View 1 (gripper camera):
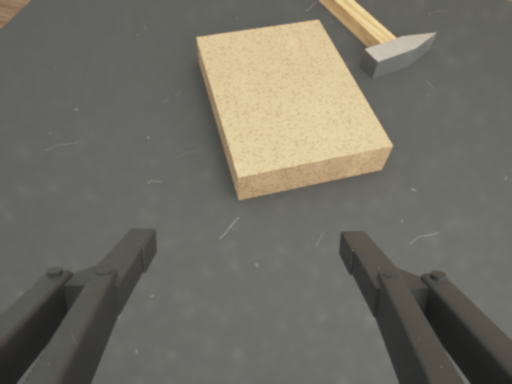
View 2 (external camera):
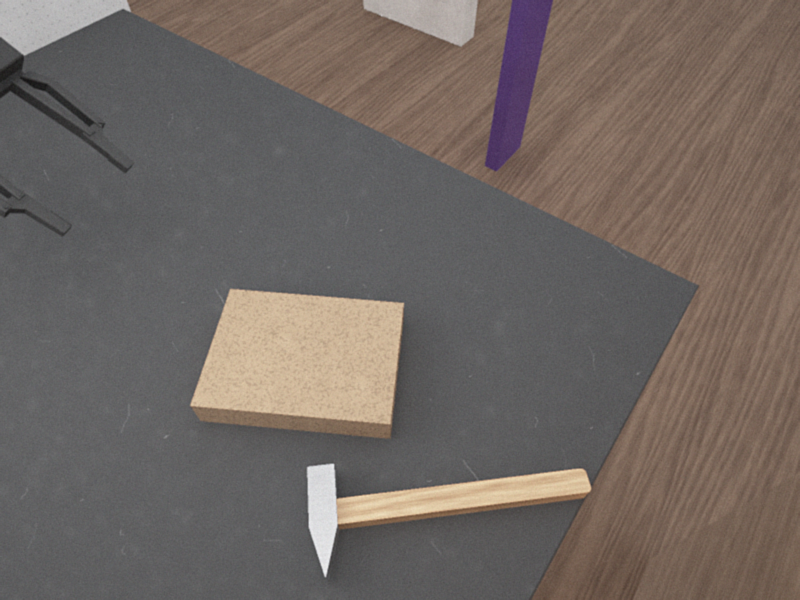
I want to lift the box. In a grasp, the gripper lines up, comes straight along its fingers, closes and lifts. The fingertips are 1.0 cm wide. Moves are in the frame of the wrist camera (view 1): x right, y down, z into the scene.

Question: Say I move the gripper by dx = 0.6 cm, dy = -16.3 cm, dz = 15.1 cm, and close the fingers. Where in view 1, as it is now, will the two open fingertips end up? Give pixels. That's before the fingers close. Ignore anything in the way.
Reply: (211, 12) and (308, 14)

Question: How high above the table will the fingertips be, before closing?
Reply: 9.6 cm

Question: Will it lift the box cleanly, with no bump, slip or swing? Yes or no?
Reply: No
